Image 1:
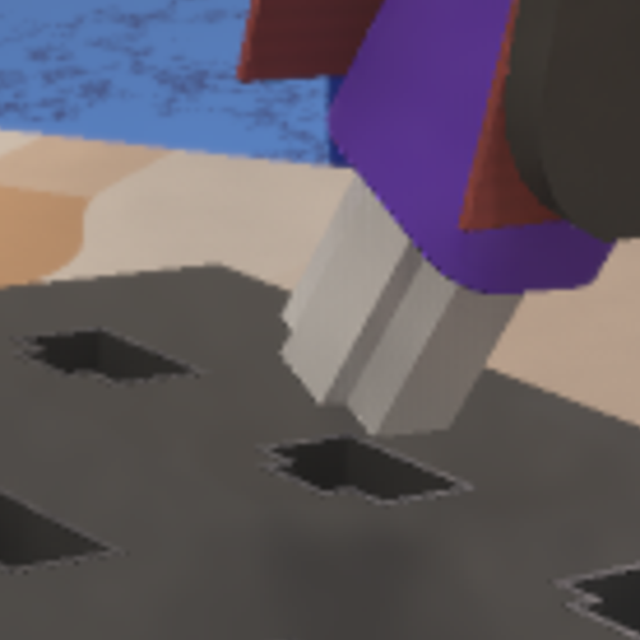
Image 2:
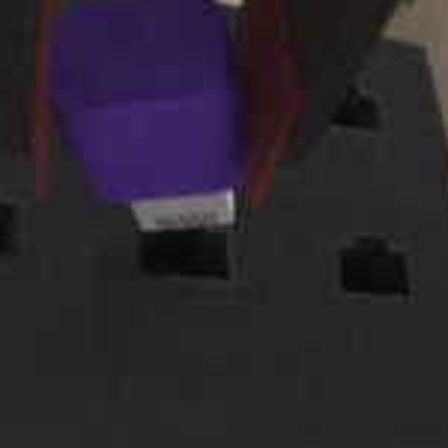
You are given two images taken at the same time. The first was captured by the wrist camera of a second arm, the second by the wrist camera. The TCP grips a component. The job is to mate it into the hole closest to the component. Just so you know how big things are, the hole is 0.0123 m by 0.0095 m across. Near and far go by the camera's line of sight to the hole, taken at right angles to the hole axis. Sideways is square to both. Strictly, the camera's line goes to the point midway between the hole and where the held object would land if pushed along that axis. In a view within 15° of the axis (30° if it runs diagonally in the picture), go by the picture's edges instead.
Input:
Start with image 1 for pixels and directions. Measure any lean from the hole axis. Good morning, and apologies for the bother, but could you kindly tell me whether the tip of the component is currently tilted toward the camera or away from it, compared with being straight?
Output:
Away

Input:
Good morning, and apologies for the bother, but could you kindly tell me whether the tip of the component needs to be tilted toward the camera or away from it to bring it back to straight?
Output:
Toward

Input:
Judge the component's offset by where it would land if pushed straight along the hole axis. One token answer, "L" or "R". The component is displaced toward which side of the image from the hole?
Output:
L

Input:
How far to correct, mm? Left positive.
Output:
-0.7 mm

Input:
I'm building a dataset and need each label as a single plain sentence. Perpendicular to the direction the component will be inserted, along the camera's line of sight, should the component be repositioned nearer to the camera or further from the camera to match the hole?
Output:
It should be repositioned further from the camera.

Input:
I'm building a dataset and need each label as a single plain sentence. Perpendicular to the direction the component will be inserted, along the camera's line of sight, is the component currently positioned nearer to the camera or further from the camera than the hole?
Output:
It is positioned nearer to the camera.

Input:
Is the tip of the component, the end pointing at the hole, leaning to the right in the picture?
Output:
No

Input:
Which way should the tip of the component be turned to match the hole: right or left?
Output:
Right

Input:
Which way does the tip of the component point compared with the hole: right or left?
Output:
Left
